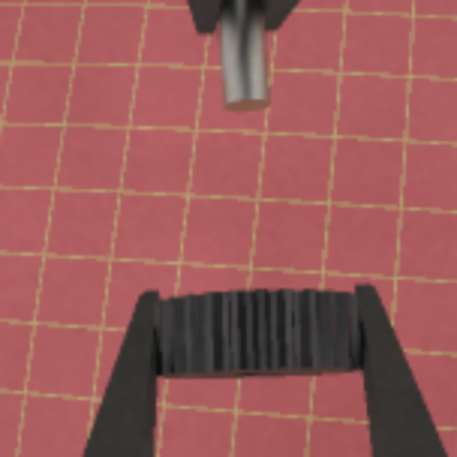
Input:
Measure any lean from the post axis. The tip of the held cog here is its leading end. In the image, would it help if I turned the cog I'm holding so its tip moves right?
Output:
No
